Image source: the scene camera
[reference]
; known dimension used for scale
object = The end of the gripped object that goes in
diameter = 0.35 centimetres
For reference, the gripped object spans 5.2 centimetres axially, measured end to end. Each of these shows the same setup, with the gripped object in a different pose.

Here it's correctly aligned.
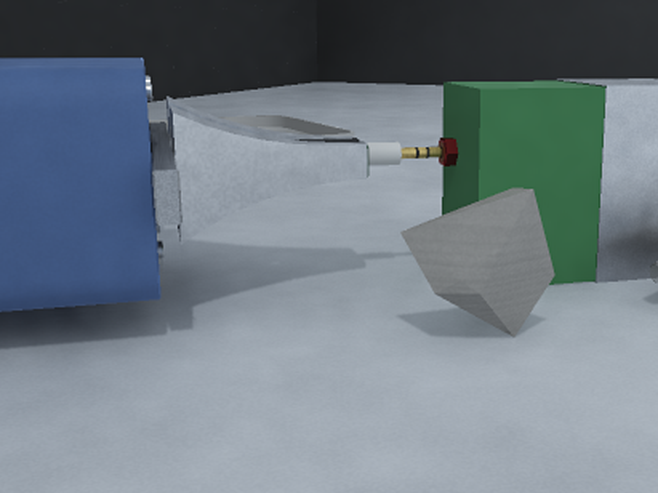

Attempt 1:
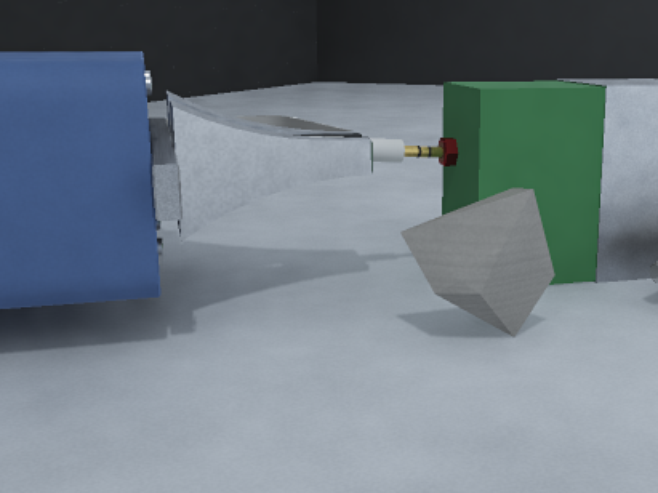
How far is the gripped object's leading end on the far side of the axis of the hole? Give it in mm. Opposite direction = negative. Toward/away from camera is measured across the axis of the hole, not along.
-1.5

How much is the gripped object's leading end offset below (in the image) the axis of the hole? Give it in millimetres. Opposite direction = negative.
0.1

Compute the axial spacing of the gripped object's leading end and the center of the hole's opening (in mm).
0.3 mm
